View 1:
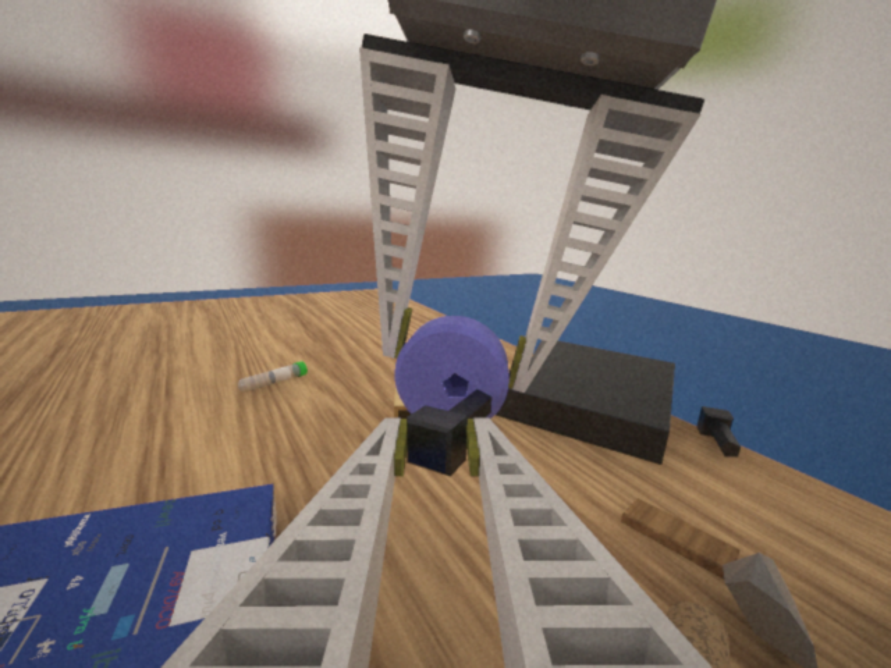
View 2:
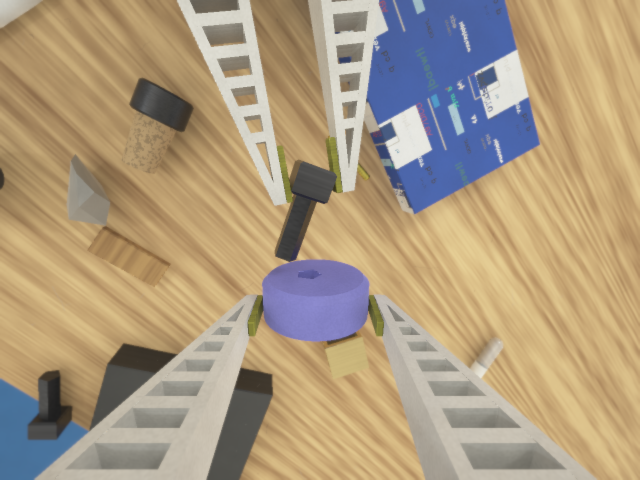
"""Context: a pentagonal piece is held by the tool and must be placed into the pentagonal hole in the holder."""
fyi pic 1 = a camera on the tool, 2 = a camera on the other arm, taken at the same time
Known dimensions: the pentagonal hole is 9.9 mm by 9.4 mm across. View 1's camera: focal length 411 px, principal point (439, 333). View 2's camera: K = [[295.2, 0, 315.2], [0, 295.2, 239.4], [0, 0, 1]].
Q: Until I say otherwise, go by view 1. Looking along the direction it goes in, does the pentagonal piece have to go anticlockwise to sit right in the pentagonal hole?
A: No

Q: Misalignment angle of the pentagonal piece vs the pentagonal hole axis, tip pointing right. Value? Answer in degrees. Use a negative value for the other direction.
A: 20

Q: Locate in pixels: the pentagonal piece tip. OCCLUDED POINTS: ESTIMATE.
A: (480, 402)

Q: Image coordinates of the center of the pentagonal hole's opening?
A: (456, 386)

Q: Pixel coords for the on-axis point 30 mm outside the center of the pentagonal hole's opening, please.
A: (444, 424)

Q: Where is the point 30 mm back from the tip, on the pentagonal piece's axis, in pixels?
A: (439, 436)

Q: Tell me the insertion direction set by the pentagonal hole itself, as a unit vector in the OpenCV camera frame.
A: [0.15, -0.26, 0.95]

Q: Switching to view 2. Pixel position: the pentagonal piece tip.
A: (284, 256)

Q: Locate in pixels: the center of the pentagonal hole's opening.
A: (309, 274)

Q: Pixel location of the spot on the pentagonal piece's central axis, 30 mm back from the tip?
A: (309, 185)

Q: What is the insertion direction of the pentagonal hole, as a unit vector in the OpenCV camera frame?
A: [0.00, 0.96, 0.27]

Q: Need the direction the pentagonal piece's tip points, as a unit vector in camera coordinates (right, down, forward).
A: [-0.34, 0.91, 0.23]

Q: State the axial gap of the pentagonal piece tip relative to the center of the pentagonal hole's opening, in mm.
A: 7.5 mm

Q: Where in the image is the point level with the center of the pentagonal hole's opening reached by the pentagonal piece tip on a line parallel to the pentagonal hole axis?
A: (284, 273)

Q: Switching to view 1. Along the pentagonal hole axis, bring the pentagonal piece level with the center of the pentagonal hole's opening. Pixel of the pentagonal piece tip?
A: (481, 393)

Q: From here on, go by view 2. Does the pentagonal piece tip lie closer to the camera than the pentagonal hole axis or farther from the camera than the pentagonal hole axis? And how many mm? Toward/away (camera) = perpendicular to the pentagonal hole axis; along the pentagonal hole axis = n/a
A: Farther, 0.8 mm
